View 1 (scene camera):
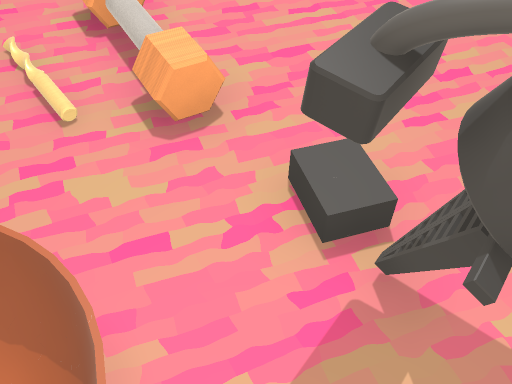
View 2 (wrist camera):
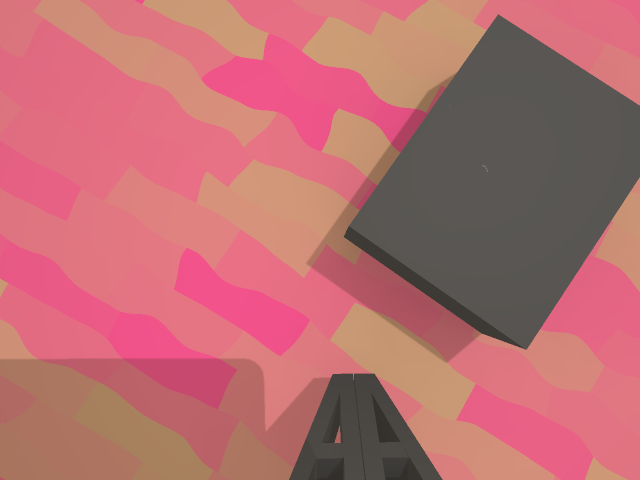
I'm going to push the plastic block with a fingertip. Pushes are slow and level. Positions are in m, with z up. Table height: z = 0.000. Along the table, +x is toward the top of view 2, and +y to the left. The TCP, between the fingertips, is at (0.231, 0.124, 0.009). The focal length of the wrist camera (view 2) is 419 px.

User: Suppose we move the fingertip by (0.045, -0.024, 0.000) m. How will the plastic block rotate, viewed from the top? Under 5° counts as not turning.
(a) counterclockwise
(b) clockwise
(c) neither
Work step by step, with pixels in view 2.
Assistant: The push goes from (353, 388) to (450, 199).
In view 2, it goes mostly up.
The center of mass is at (489, 188). Projected to the push's height, it's at (484, 190).
The push's line passes left of the center of mass.
Pushing up, left of the center of mass, turns it clockwise.
Answer: b

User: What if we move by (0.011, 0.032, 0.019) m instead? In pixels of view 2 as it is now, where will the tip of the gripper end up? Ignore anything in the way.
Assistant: (195, 354)

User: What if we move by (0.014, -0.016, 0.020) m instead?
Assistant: (445, 339)
